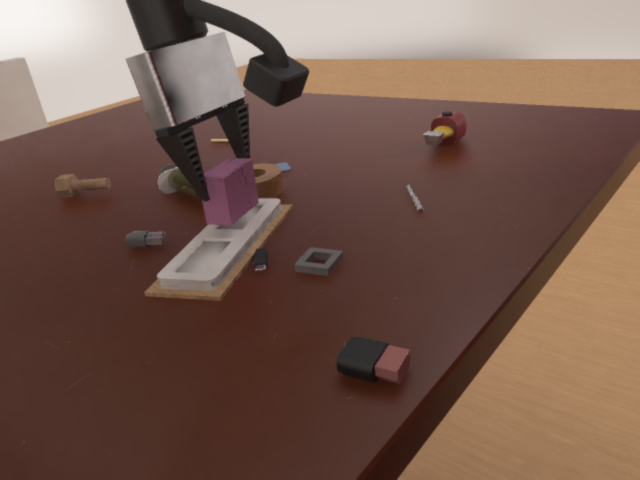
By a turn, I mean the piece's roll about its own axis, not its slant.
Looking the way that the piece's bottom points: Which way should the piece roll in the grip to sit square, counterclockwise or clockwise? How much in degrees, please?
clockwise, 10°
